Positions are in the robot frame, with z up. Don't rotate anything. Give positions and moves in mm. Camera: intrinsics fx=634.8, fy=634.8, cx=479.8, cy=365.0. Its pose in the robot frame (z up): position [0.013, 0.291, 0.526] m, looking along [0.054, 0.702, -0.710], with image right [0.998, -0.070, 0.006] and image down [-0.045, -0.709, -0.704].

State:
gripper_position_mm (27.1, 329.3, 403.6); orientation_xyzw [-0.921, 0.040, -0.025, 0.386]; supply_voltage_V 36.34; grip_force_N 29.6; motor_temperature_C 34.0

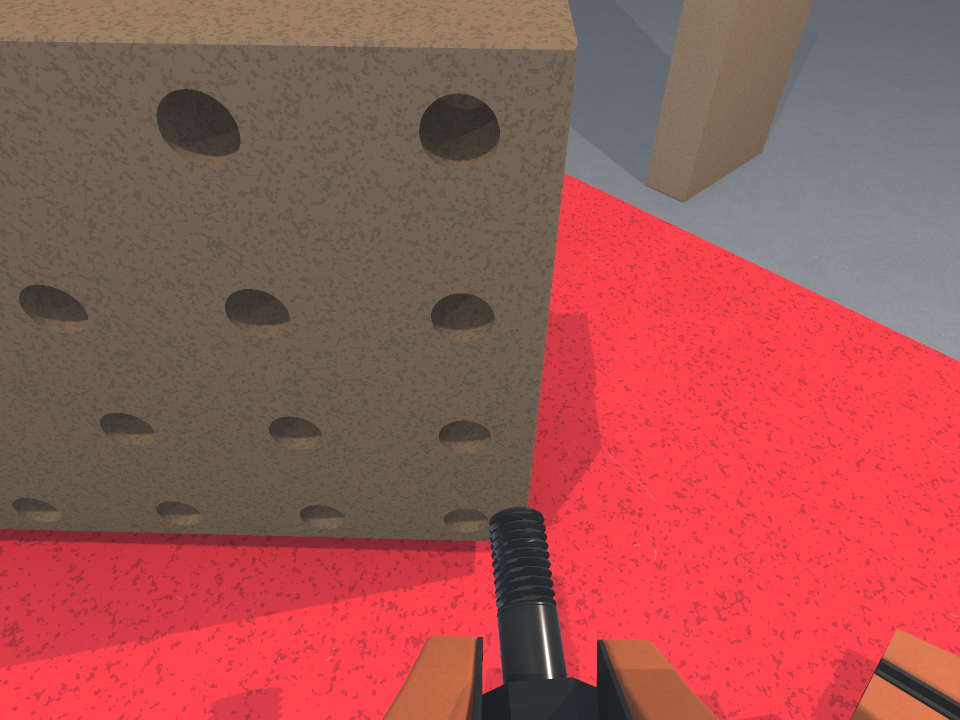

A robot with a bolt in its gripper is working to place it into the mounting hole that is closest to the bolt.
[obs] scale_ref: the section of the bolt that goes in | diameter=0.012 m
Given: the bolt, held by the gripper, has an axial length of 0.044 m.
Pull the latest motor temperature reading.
34.0 C
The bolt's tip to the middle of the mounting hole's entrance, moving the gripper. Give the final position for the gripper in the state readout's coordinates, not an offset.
(17.5, 351.6, 403.7)
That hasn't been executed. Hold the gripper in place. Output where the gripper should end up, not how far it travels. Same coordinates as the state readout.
(27.1, 329.3, 403.6)
